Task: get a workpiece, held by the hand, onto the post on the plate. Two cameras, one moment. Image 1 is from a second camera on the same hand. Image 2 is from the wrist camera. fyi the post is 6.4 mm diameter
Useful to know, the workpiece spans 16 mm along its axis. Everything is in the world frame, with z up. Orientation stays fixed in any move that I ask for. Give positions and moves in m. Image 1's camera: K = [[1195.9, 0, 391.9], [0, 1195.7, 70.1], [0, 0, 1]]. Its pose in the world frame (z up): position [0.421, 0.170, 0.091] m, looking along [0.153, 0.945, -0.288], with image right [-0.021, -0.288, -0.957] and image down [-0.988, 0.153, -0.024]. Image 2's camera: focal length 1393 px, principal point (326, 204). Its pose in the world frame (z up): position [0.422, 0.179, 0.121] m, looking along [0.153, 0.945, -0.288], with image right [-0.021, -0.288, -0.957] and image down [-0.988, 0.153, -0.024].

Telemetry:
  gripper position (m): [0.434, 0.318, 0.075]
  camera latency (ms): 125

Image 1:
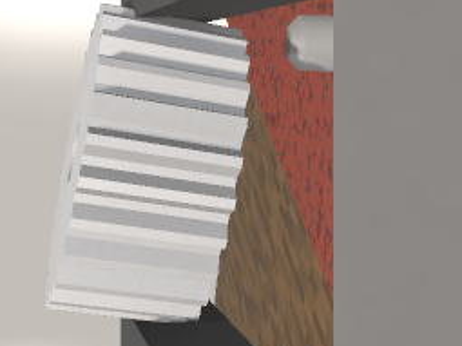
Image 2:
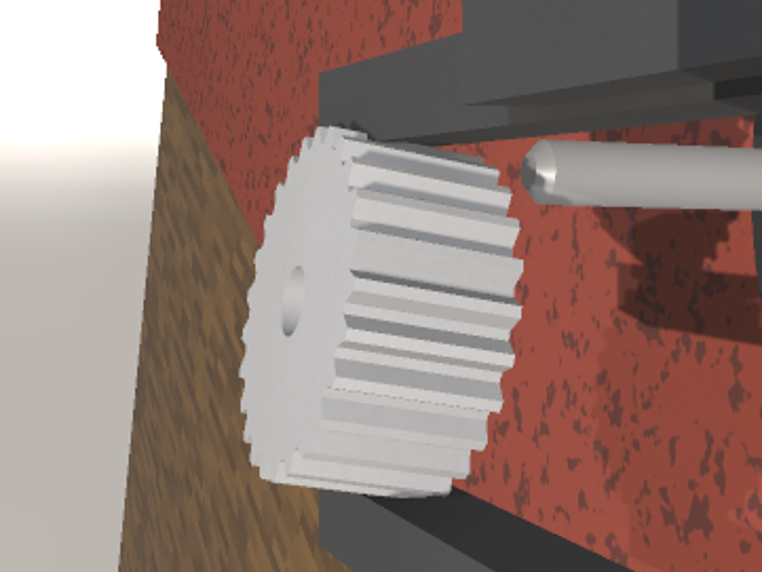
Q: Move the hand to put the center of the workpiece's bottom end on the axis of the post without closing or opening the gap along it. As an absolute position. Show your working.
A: Now at [0.434, 0.318, 0.075]
Move by [0.015, -0.004, 0.000]
x: 0.434 + 0.015 = 0.449
y: 0.318 - 0.004 = 0.314
z: 0.075 + 0.000 = 0.075
Answer: [0.449, 0.314, 0.075]
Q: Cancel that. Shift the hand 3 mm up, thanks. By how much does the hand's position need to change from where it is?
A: [0.000, 0.000, 0.003]
